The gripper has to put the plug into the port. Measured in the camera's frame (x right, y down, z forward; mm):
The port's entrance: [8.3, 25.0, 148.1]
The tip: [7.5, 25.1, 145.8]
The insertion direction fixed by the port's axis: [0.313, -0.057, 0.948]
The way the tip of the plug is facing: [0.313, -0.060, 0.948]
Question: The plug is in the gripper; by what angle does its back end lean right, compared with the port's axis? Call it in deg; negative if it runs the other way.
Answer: 0
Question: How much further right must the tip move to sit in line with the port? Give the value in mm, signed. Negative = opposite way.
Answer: 0
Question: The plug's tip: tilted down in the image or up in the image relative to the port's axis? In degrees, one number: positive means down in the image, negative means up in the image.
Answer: 0
